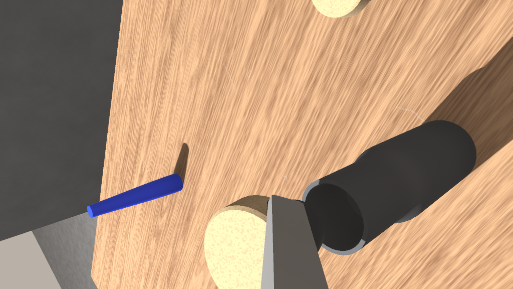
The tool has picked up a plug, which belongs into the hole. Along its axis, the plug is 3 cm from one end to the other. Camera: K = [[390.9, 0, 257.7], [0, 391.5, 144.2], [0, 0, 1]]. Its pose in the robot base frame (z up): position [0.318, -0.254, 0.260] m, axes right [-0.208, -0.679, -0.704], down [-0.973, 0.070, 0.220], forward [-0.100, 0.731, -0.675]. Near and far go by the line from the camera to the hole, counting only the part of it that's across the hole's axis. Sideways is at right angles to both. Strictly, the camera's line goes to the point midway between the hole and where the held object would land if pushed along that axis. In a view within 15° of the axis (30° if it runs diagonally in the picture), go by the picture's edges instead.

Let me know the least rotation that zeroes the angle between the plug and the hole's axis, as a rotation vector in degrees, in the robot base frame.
[-9, 1, 0]
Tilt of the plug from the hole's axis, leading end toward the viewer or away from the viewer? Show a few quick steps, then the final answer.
Leading end at (299, 226)
30 mm back along its center line: (248, 265)
If it were straight, that would be at (236, 261)
The difference has a component of 7.6 px toward the viewer
At about 1.88 px/mm, that's 7.6 / 1.88 = 4.0 mm
Its rear end leans asin(4.0 / 30) = 8° that way, so its leading end points away from the viewer
Final answer: away
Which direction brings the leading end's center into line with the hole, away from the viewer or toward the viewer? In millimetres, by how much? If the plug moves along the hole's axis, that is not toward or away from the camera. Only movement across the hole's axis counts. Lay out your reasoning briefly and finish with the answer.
Leading end at (299, 226), hole at (332, 217)
Gap along the axis ≈ 15.7 mm
Pushed straight in, it lands at (325, 211)
Its miss has a component of 2.7 px away from the viewer
Scale that way ≈ 1.95 px/mm
Offset = 2.7 / 1.95 = 1.4 mm
Final answer: toward, 1.4 mm
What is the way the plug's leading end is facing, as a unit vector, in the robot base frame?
[0.02, 0.16, -0.99]
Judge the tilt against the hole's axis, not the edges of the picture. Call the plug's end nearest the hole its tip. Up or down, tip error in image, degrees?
Up 5°
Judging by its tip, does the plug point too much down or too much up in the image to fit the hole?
up
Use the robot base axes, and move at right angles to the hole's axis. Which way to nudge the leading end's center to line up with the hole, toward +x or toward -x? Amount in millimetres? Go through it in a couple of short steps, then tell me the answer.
Move toward the bottom of the picture ≈ 3.1 mm, along [-0.89, -0.45, 0.00]
Move away from the viewer ≈ -1.4 mm, along [-0.45, 0.89, 0.00]
x: 3.1 × -0.89 + -1.4 × -0.45 = -2.1 mm
Final answer: -x, 2.1 mm
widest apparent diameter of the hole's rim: 73 px
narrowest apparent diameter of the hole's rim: 52 px
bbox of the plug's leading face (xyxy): [276, 199, 324, 252]
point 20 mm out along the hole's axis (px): (298, 237)
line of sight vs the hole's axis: 42 deg
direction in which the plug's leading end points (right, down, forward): [0.58, -0.22, 0.78]
